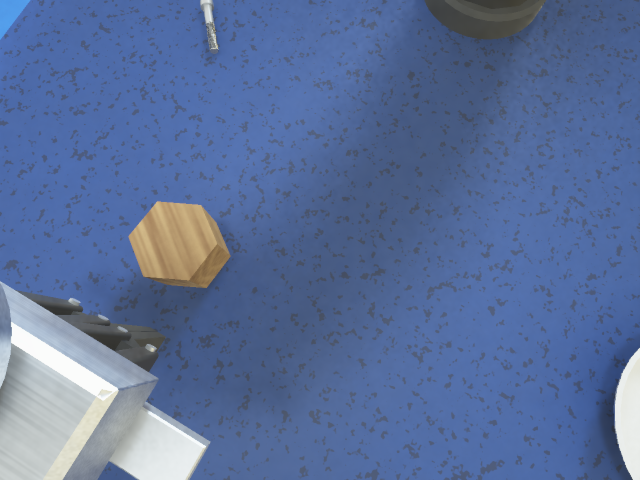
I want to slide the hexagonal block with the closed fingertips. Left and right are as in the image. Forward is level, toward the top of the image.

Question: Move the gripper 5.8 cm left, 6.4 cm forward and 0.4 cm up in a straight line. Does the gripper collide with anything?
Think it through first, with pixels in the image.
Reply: Path of the gripper's tip: (150, 343) to (58, 230)
Height above the table: 1.3 cm to 1.7 cm
Nothing is in the way.
Answer: No
